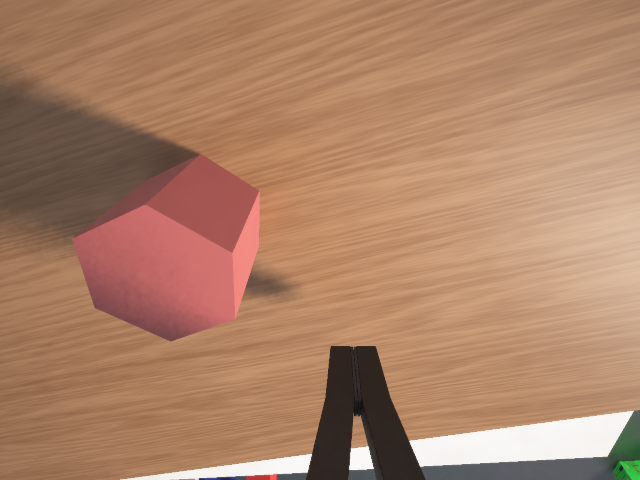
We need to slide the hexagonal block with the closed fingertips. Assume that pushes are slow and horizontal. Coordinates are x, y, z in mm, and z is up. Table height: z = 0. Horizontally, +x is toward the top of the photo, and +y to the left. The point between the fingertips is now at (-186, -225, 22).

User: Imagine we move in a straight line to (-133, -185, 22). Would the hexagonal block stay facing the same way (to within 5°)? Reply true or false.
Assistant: false
